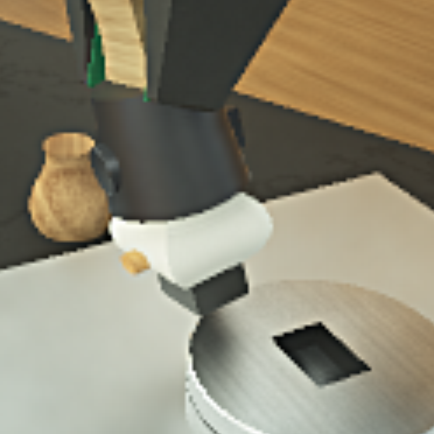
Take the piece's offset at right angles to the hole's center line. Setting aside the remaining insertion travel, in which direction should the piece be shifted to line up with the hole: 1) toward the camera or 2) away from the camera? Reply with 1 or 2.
1
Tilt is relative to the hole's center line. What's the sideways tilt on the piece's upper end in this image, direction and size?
Left, 18°
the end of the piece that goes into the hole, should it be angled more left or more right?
left
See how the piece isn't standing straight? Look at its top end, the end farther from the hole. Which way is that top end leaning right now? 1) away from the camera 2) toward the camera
1
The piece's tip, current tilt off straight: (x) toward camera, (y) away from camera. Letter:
x
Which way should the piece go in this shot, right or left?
It should go right.
